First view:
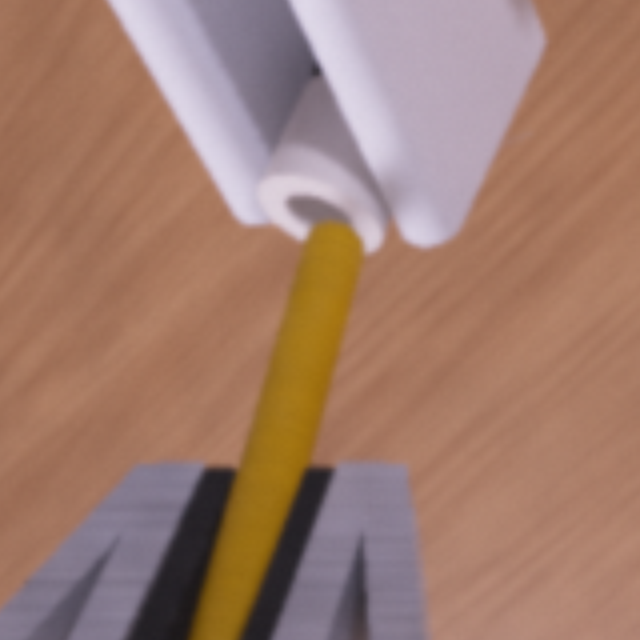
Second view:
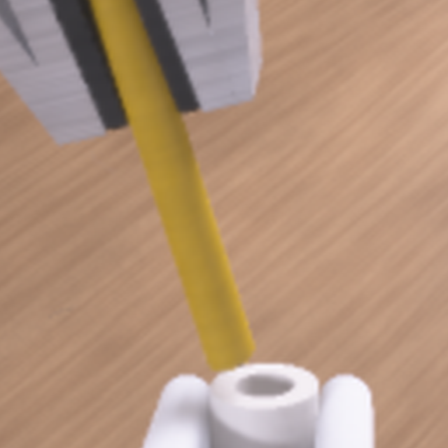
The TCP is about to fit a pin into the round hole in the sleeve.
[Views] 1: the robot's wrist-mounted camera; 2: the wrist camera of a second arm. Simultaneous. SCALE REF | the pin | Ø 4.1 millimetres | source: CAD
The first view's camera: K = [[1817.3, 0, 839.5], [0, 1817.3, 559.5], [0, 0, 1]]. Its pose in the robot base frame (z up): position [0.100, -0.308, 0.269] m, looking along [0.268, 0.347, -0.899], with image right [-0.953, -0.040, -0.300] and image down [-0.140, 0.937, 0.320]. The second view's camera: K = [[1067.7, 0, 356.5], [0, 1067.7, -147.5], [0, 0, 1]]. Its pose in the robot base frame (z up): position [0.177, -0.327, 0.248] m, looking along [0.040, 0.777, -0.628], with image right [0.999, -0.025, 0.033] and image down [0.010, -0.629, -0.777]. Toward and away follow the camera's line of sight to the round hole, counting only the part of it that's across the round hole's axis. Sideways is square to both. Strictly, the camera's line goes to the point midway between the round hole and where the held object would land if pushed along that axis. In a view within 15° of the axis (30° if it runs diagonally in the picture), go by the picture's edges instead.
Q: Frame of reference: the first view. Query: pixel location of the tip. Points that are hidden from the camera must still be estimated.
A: (336, 241)
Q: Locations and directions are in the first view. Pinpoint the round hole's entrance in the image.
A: (319, 216)
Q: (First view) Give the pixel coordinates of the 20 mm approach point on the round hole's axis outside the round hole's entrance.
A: (211, 458)
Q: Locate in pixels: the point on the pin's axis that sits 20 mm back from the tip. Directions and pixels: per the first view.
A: (279, 449)
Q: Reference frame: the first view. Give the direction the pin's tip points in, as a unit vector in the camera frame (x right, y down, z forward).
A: [0.00, -0.76, 0.64]
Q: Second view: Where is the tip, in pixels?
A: (232, 358)
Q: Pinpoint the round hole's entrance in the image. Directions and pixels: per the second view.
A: (264, 384)
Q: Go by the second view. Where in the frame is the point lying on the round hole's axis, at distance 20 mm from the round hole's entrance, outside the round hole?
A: (268, 142)
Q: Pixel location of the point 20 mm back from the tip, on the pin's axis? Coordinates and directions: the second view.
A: (162, 139)
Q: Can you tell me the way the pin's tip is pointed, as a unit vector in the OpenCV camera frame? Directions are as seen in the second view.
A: [0.26, 0.95, 0.15]
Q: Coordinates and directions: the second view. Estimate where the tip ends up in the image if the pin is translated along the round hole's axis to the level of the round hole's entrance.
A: (231, 388)
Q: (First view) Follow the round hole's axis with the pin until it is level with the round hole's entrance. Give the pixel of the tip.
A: (349, 212)
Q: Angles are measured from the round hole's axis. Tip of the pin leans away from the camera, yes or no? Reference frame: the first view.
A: Yes
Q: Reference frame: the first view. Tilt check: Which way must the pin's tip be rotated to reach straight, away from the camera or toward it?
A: The tip must be rotated 20° toward the camera.
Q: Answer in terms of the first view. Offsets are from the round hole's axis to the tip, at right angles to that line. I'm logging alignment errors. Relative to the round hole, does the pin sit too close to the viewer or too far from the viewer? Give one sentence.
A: It sits too close to the viewer.
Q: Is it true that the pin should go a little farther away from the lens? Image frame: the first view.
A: Yes
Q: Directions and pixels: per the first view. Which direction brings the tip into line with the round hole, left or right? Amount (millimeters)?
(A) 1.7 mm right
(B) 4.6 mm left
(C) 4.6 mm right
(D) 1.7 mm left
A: D
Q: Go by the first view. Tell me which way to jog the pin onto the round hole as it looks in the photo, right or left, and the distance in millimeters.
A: Left, 1.7 millimeters
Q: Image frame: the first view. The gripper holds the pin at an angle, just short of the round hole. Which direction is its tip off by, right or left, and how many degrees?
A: Left, 5 degrees
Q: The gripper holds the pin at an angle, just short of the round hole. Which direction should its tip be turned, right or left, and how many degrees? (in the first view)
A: Right, 5 degrees
